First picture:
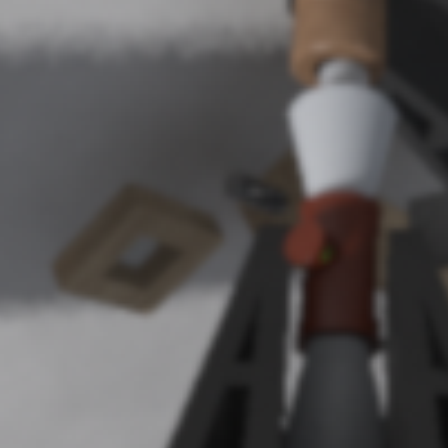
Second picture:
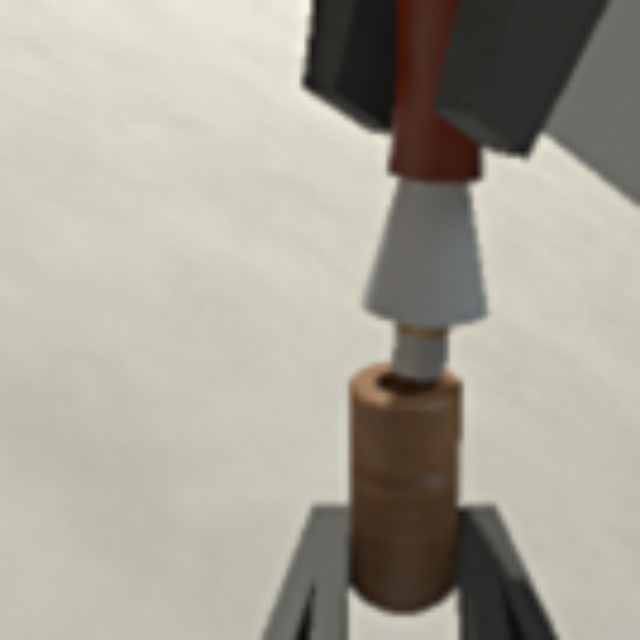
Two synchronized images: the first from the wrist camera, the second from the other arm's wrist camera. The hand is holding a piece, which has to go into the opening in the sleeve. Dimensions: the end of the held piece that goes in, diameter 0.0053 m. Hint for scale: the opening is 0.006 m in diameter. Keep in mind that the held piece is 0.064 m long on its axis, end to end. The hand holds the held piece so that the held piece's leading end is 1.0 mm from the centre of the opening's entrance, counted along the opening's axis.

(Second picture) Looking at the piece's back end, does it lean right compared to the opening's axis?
Yes

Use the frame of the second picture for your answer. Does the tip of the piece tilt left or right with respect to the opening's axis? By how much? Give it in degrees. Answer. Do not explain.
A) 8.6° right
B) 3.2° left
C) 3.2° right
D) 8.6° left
B

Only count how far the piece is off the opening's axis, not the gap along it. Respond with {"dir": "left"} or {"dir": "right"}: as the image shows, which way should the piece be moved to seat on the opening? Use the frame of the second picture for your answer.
{"dir": "left"}

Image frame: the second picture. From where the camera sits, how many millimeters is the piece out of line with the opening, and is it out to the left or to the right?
1.2 mm, to the right

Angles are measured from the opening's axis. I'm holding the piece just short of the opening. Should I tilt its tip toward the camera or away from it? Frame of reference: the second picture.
Away from the camera.

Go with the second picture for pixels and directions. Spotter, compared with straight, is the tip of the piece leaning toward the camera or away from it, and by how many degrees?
Toward the camera, 4.9°
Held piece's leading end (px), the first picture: (343, 73)
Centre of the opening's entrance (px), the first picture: (337, 71)
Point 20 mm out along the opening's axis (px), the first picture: (333, 227)
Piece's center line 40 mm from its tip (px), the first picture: (336, 406)
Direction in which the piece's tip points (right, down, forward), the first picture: [0.03, -0.80, 0.59]
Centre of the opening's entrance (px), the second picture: (406, 382)
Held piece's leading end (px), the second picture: (419, 369)
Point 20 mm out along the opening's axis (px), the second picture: (409, 175)
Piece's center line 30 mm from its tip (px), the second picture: (445, 43)
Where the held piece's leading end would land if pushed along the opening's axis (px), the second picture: (418, 379)
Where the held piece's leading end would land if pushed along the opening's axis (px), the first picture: (343, 65)
